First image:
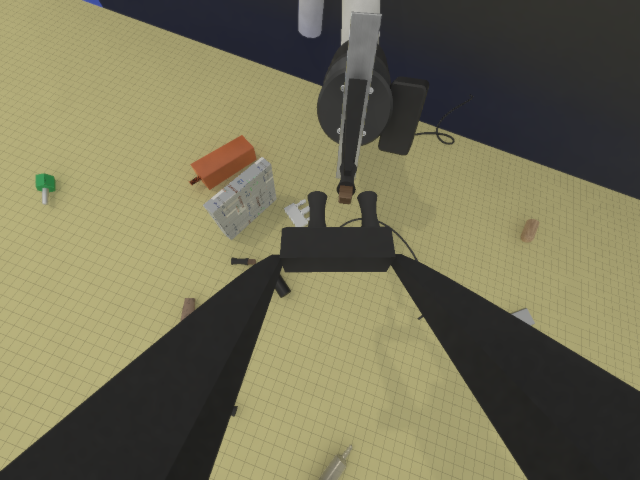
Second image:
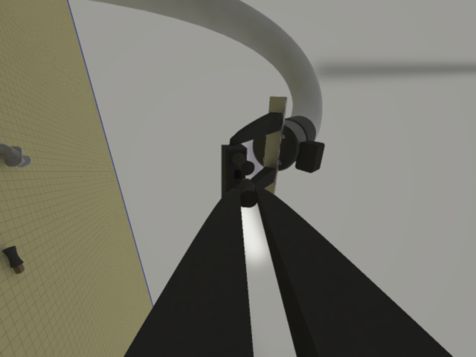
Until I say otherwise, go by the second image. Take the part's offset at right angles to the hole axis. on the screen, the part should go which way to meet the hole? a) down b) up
a
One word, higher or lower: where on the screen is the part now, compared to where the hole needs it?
higher
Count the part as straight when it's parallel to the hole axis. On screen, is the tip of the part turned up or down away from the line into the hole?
down
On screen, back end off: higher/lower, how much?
Higher, 8°
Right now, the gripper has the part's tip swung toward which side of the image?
Right
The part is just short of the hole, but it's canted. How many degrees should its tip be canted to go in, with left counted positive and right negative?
+16°
